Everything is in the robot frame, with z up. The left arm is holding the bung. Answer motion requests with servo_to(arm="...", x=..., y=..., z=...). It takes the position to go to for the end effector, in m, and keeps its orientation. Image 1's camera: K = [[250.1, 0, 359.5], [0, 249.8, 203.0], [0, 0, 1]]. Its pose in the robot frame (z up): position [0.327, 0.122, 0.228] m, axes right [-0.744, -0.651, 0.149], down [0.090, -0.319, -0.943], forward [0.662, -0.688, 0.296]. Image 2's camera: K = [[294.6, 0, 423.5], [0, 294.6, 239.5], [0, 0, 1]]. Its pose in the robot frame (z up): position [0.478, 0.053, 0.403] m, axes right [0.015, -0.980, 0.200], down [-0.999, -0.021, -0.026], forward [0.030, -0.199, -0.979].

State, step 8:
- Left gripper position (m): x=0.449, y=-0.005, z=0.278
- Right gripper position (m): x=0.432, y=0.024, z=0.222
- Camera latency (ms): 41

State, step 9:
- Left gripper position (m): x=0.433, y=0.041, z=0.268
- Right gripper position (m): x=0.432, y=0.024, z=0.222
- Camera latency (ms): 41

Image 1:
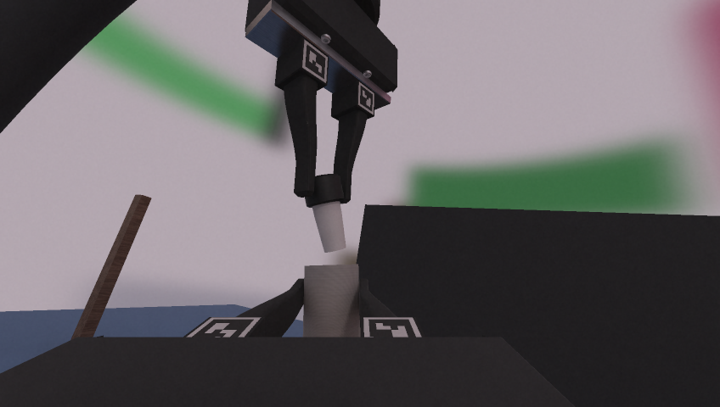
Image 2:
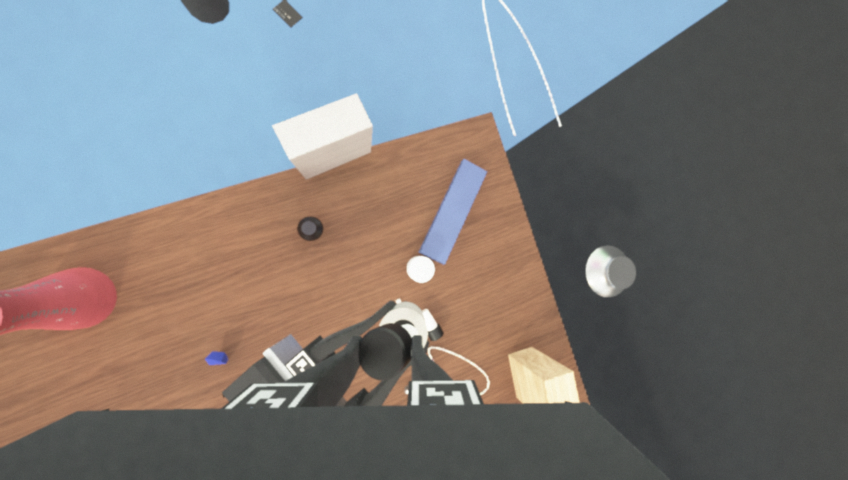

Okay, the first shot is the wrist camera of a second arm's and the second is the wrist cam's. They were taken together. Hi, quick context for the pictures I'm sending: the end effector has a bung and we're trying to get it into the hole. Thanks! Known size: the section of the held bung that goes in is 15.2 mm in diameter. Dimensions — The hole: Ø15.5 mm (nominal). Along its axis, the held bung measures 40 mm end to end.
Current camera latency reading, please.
41 ms

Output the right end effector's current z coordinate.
0.222

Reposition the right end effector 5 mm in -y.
servo_to(arm="right", x=0.432, y=0.019, z=0.222)
